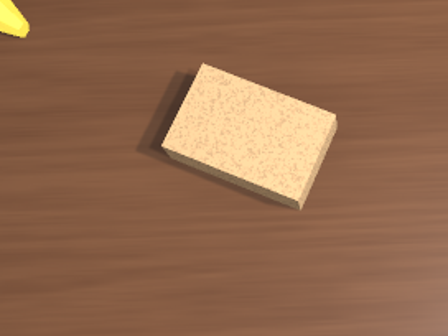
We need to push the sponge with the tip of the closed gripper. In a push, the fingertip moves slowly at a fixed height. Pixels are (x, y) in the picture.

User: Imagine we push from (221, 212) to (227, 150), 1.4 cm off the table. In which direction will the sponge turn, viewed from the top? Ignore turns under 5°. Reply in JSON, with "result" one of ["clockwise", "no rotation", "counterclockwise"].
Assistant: {"result": "clockwise"}
